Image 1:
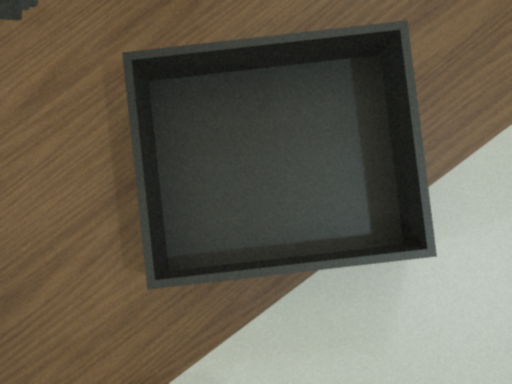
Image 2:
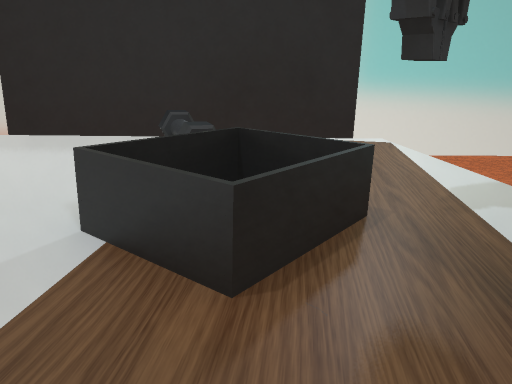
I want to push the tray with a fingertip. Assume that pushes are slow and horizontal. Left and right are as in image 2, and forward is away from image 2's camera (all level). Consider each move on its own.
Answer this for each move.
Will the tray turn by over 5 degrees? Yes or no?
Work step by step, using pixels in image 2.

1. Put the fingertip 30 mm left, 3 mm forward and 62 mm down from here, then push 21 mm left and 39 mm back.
Center of mass: [235, 196]
Path: [366, 152] to [347, 163]
Looking along the push, its line passes 57 mm left of the center of mass.
Pushing on the left turns it clockwise.
Answer: Yes

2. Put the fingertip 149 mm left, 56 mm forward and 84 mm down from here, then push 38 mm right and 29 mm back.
Center of mass: [235, 196]
Path: [203, 164] to [248, 173]
Looking along the push, its line passes 56 mm left of the center of mass.
Pushing on the left turns it clockwise.
Answer: Yes

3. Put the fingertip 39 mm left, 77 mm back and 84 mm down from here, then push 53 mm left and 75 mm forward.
Center of mass: [235, 196]
Path: [384, 222] to [275, 182]
Looking along the push, its line passes 42 mm right of the center of mass.
Pushing on the right turns it counterclockwise.
Answer: Yes

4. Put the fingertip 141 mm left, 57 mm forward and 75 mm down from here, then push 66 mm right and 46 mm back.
Center of mass: [235, 196]
Path: [213, 152] to [299, 166]
Looking along the push, its line passes 66 mm left of the center of mass.
Pushing on the left turns it clockwise.
Answer: Yes

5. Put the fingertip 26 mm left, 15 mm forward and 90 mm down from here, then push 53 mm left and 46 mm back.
Center of mass: [235, 196]
Path: [362, 187] to [297, 204]
Looking along the push, its line passes 18 mm left of the center of mass.
Pushing on the left turns it clockwise.
Answer: Yes
